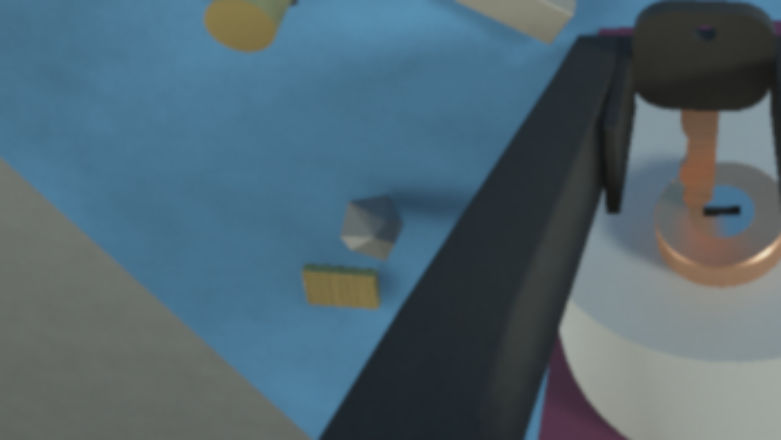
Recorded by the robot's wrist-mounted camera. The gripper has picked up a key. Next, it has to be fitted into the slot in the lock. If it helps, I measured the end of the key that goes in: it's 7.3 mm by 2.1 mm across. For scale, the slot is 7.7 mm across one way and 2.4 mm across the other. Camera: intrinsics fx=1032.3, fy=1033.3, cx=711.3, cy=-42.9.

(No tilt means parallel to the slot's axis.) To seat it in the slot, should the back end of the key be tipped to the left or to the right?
left
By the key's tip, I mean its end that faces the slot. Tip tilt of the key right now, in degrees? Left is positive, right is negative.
+6°
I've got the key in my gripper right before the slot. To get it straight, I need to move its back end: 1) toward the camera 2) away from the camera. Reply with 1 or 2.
2
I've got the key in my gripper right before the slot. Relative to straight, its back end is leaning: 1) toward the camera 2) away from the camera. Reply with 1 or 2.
1
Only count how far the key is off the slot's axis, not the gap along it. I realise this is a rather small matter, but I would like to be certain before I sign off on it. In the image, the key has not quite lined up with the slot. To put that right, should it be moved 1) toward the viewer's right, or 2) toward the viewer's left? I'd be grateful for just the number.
1
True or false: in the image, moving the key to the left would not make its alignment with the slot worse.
False
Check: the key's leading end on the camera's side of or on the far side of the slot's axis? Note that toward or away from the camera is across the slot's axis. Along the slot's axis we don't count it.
far side
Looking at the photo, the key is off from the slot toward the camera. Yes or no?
No
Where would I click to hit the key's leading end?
(693, 203)
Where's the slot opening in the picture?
(721, 211)
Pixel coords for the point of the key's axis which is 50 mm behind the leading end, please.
(704, 27)
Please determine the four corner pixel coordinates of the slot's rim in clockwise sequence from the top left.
(703, 207), (740, 205), (740, 215), (702, 216)
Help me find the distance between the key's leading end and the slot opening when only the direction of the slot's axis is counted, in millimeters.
0 mm
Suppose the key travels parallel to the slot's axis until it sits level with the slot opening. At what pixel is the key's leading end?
(694, 205)
